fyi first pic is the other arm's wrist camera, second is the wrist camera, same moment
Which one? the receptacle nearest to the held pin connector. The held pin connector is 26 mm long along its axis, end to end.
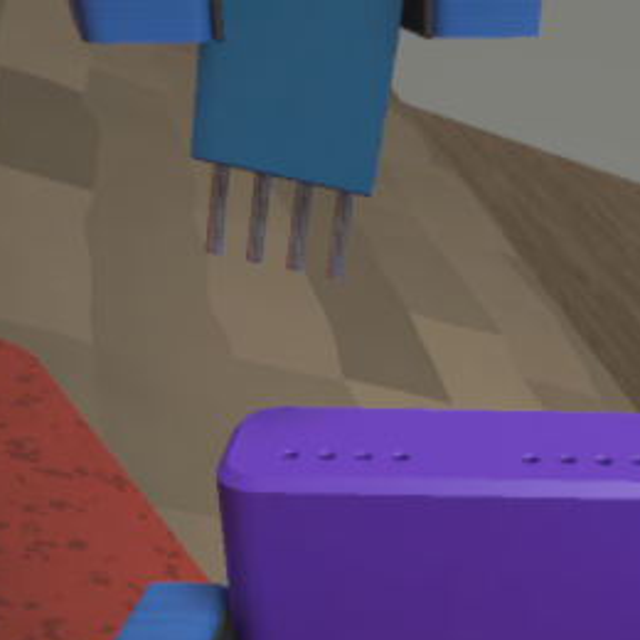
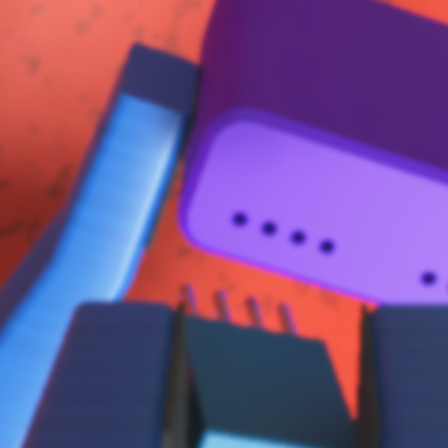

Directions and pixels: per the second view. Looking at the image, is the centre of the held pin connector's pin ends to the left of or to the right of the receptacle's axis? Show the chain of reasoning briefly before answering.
Leading end at (234, 298), receptacle at (283, 233)
Gap along the axis ≈ 18.1 mm
Pushed straight in, it lands at (238, 216)
Its miss has a component of 45.2 px left
Scale that way ≈ 8.84 px/mm
Offset = 45.2 / 8.84 = 5.1 mm
=> Left
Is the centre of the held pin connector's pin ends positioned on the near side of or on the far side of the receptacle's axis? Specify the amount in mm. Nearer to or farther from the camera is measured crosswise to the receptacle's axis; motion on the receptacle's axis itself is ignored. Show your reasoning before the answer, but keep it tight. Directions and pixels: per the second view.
The second view: leading end at (234, 298), receptacle at (283, 233)
The first view: leading end at (273, 264), receptacle at (344, 455)
Let g be the gap along the axis, d the offset away from the second view's camera, and s the offset to the right in the second view
s ≈ -5.1 mm
In the second view it looks 6.6 mm out along the axis: 0.47 g + 0.88 d + 0.03 s = 6.6
In the first view it looks 16.8 mm out along the axis: 0.91 g - 0.42 d + 0.08 s = 16.8
Solving: g = 18.0 mm, d = -1.9 mm
=> Near side, 1.9 mm
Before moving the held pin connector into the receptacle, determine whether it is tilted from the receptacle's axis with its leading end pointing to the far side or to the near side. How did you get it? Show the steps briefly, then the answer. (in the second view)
Leading end at (234, 298)
20 mm back along its center line: (267, 419)
If it were straight, that would be at (228, 410)
The difference has a component of 10.5 px to the far side
At about 9.1 px/mm, that's 10.5 / 9.1 = 1.2 mm
Its back end leans asin(1.2 / 20) = 3° that way, so its leading end points to the near side
=> Near side
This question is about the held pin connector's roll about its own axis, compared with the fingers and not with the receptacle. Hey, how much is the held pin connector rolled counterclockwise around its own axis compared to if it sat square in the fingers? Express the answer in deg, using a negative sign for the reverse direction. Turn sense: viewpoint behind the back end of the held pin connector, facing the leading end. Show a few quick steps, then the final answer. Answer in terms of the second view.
Across its leading end, its midline runs from (179, 287) to (287, 308)
Square in the fingers, that would run from (177, 303) to (290, 292)
So it's rolled about 19° clockwise
=> -19
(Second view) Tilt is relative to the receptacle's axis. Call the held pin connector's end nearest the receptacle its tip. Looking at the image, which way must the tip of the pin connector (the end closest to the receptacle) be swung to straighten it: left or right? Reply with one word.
right
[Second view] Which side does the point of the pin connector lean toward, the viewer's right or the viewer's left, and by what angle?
The viewer's left, 10°
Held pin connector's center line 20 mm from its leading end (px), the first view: (303, 18)
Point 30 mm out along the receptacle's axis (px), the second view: (284, 380)
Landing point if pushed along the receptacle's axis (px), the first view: (287, 453)
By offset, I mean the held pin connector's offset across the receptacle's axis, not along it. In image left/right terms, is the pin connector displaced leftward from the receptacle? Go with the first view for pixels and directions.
Yes
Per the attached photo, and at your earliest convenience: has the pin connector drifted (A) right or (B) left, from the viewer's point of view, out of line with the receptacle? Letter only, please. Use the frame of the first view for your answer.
B
